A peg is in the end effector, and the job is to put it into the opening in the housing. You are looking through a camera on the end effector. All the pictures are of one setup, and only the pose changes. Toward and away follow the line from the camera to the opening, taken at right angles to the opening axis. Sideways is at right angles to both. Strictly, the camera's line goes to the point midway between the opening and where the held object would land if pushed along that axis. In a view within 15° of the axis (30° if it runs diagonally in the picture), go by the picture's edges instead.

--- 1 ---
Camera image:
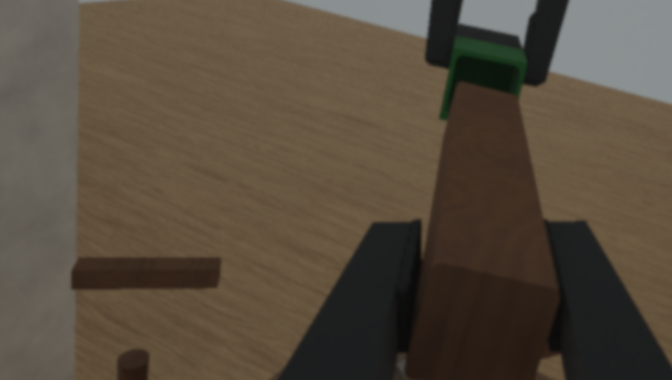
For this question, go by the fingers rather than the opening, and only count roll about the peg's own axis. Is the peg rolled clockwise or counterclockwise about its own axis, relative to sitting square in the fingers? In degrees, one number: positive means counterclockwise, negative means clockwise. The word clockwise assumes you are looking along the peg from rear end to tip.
-14.6
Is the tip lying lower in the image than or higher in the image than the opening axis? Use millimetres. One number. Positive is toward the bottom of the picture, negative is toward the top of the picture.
+3.0

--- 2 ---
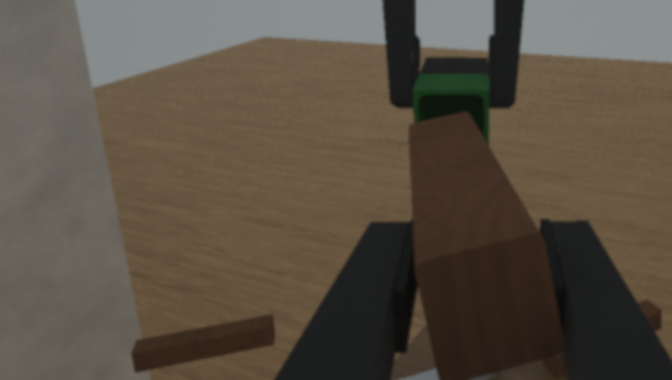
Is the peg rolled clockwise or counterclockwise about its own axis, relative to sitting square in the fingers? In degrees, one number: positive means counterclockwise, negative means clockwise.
+11.6
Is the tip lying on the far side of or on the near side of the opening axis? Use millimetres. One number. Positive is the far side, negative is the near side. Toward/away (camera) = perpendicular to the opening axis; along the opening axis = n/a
+1.7

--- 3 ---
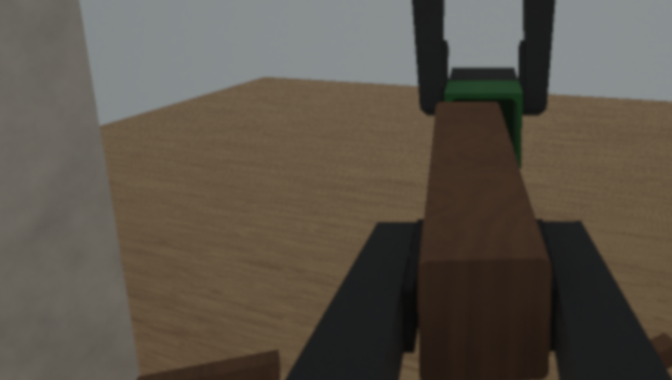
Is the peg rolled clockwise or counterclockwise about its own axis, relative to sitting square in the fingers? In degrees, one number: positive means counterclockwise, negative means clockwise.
0.0
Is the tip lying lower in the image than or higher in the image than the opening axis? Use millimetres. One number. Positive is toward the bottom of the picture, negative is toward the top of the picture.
-1.7

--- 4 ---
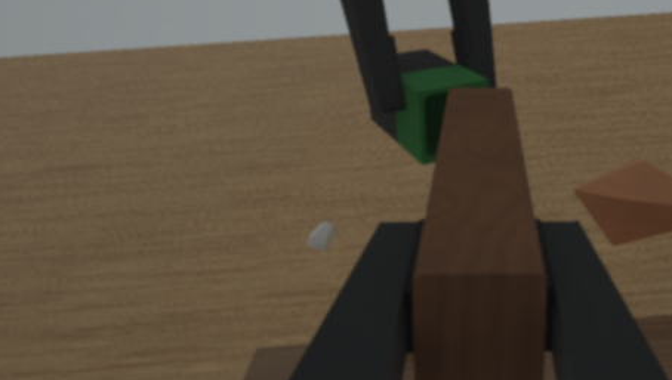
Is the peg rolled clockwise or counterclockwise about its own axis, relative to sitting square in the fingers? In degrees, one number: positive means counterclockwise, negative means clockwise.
0.0

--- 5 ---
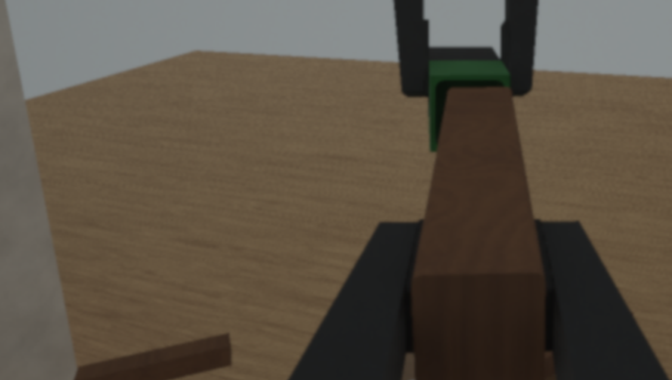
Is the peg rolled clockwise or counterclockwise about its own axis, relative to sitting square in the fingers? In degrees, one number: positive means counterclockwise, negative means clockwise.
+1.0
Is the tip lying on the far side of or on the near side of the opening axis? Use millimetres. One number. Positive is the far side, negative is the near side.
+0.7

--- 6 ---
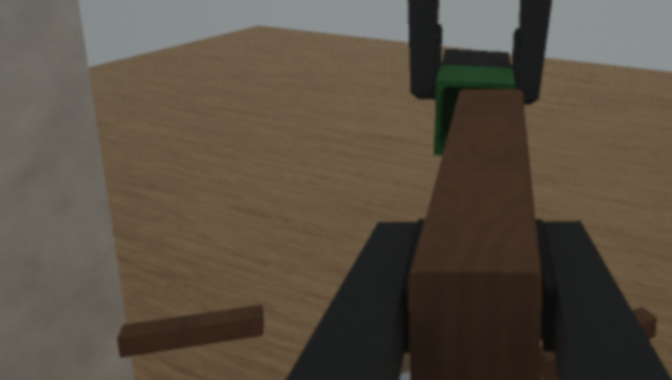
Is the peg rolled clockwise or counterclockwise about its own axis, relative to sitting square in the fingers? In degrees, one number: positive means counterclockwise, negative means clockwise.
0.0
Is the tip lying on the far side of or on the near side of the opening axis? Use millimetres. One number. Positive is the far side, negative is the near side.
-2.1

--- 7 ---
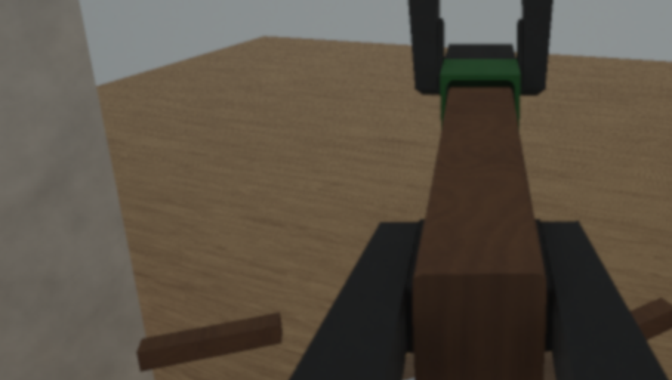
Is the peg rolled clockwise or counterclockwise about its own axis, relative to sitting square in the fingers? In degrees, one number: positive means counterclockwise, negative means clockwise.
0.0
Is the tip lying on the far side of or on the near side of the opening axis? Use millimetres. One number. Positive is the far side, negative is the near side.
0.0

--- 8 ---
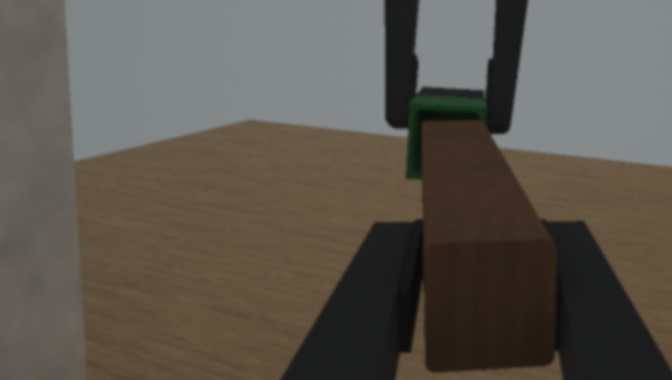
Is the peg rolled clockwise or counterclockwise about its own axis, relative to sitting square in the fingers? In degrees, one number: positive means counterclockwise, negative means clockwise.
0.0
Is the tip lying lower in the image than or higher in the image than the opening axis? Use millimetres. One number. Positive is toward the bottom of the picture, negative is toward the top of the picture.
+0.4
